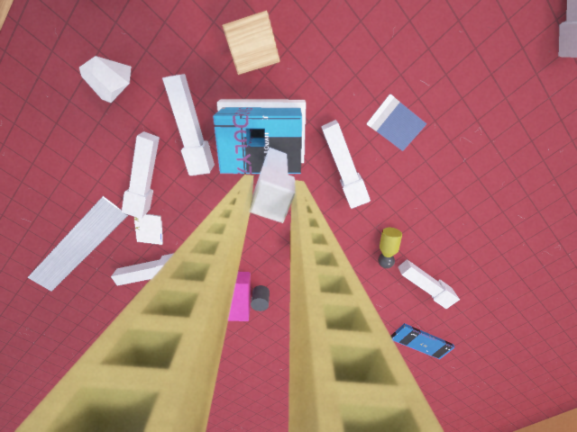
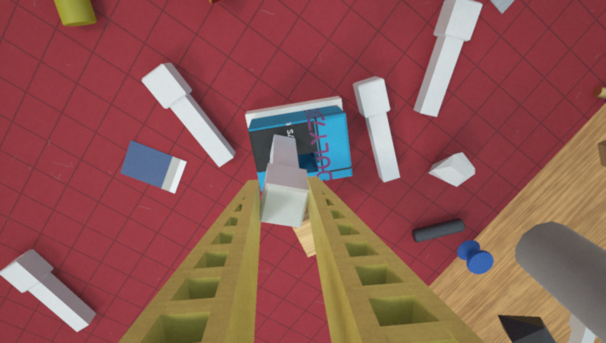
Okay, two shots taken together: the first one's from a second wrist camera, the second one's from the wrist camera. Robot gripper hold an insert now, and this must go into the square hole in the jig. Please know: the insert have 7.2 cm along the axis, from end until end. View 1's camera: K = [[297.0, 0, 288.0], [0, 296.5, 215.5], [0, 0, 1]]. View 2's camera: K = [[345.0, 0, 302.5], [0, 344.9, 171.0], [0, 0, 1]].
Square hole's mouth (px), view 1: [255, 137]
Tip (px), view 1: [274, 159]
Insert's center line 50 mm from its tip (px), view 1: [273, 185]
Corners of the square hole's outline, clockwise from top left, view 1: [245, 128], [264, 128], [265, 146], [246, 146]
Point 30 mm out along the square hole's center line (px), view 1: [250, 151]
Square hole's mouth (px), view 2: [307, 163]
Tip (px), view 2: [282, 146]
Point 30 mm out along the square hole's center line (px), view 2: [311, 182]
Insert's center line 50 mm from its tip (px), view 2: [283, 182]
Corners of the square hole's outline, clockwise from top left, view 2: [295, 155], [315, 151], [318, 171], [298, 174]
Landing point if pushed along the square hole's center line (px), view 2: [282, 145]
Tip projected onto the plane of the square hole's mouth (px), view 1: [275, 157]
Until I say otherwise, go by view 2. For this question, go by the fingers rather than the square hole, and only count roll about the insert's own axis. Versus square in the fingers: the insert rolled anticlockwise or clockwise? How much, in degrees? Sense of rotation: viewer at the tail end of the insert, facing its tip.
Clockwise, 14.1 degrees
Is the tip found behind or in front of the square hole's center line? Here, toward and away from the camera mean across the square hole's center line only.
In front
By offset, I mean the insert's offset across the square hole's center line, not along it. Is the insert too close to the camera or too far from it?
Too close
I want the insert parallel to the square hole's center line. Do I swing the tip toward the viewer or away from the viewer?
Away
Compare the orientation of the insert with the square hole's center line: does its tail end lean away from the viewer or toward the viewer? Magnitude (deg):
Away, 3.1 degrees
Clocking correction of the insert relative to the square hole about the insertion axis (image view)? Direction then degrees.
CCW 20.9 deg
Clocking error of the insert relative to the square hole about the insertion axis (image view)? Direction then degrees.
CW 20.9 deg
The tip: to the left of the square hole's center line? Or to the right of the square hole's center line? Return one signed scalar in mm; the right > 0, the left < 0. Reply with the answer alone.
-12.5
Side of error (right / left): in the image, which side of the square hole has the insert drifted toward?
Left
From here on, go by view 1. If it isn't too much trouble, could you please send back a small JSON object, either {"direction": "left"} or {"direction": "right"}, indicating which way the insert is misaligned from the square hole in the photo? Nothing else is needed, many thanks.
{"direction": "right"}
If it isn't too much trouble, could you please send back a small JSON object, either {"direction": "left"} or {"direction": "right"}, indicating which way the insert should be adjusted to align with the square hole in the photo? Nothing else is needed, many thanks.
{"direction": "left"}
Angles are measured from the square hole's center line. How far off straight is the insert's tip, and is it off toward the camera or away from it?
3.2°, away from the camera
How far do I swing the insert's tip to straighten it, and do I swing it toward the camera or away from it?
3.2°, toward the camera
